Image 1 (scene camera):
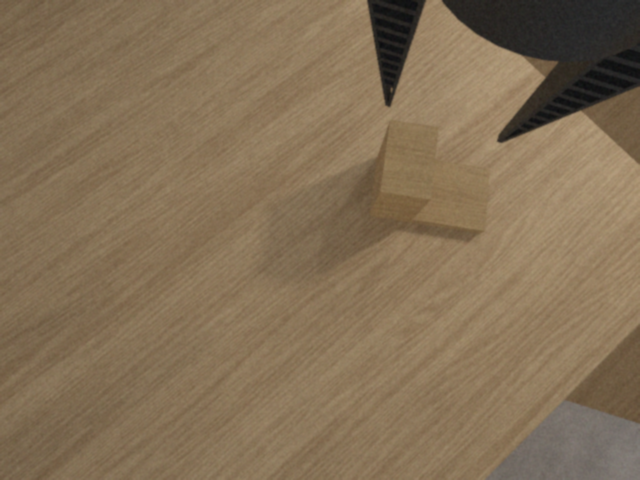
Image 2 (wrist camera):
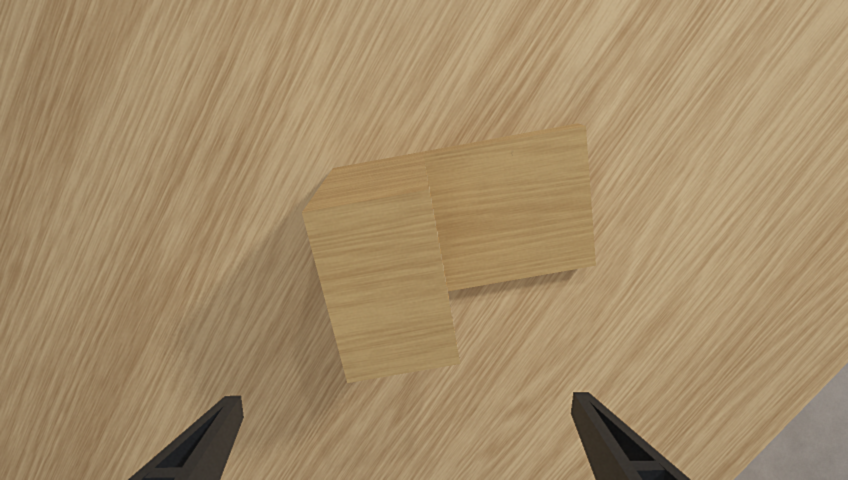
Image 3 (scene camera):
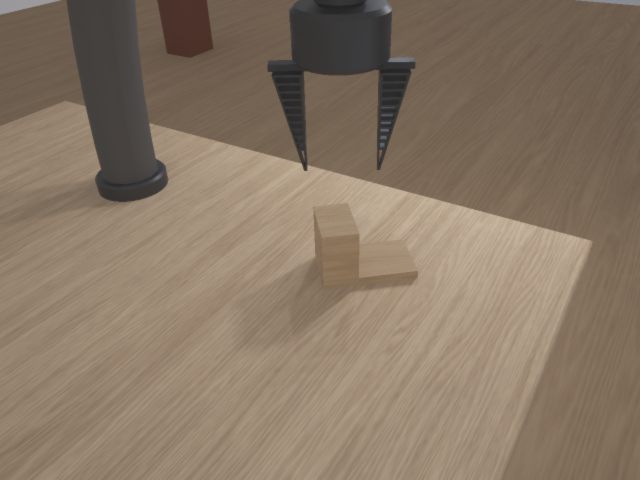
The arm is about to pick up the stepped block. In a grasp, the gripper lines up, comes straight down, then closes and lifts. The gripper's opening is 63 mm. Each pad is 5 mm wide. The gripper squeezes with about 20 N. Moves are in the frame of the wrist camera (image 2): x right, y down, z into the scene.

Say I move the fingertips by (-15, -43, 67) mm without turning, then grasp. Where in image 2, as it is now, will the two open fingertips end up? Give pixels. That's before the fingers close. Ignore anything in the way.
(268, 205) and (465, 205)

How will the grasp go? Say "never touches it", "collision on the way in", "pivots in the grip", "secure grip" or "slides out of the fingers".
secure grip
